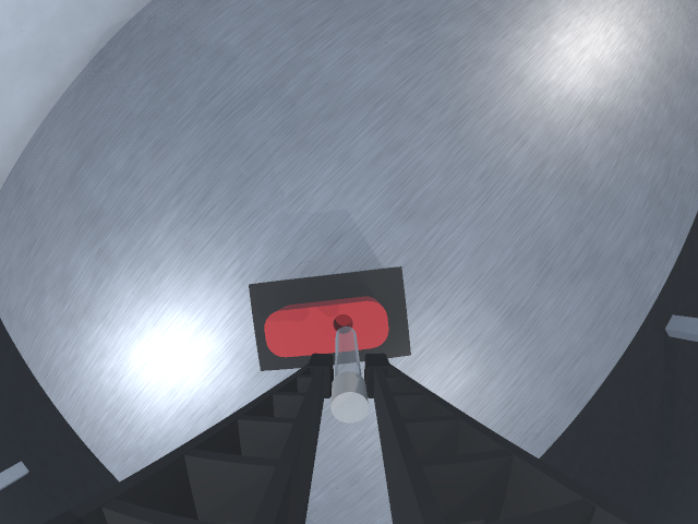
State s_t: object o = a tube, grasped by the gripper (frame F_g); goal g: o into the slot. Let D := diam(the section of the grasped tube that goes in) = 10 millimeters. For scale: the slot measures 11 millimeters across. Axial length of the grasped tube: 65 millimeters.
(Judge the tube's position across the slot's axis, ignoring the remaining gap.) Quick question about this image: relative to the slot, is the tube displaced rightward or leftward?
It's displaced rightward.
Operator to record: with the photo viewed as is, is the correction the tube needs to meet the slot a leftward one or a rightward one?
Leftward
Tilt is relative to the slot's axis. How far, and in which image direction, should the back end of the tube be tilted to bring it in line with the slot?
2° to the left
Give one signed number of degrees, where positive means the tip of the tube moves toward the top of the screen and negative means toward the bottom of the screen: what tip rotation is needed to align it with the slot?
-11
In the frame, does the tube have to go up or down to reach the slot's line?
It has to go up in the frame.
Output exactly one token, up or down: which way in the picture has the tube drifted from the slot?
down
